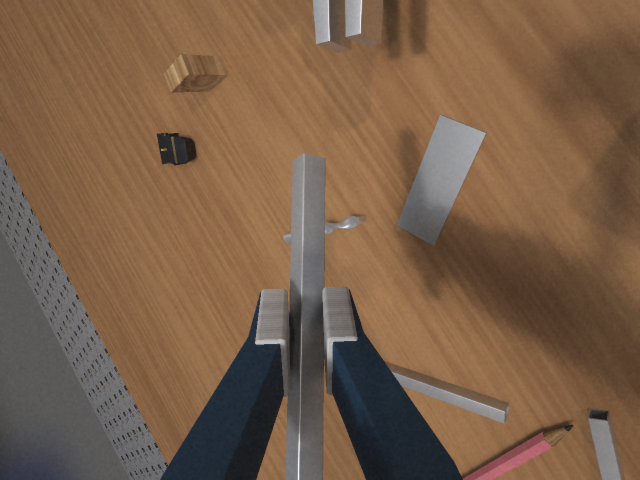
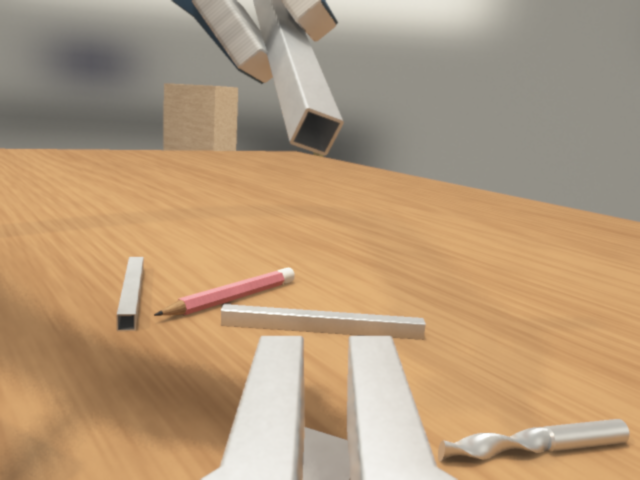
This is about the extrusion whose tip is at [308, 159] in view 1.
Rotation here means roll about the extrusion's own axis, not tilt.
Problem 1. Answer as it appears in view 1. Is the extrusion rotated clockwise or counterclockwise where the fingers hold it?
Clockwise
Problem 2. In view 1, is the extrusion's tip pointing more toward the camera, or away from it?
Away
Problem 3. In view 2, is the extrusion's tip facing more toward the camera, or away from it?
Toward
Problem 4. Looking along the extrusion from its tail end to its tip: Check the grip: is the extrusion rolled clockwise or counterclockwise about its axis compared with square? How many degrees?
Clockwise, 29°
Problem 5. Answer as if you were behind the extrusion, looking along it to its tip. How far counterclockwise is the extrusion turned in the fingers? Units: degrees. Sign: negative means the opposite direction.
-29
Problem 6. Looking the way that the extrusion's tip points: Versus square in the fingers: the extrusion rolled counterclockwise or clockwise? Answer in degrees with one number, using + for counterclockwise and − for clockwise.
-29
